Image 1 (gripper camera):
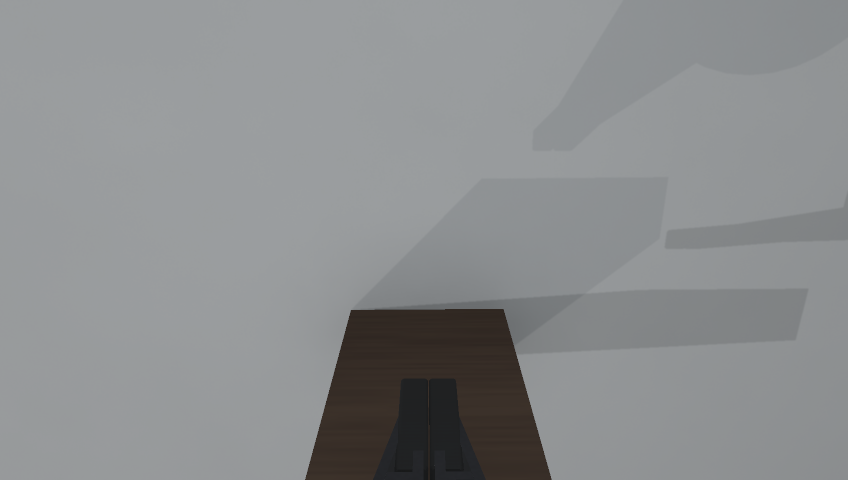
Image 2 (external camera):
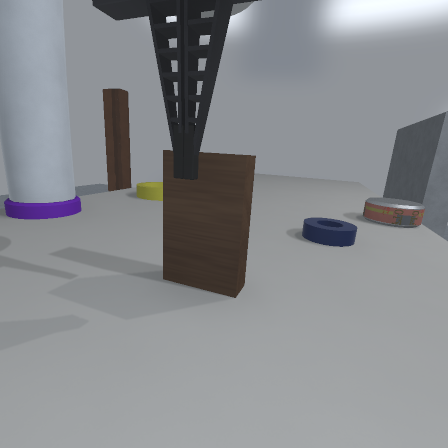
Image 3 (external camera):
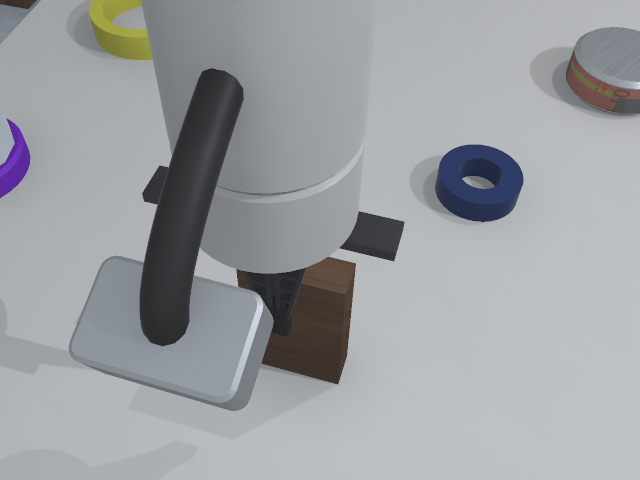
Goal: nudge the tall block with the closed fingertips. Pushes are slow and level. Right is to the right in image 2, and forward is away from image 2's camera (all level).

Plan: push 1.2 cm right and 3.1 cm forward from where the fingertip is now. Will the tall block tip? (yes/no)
yes
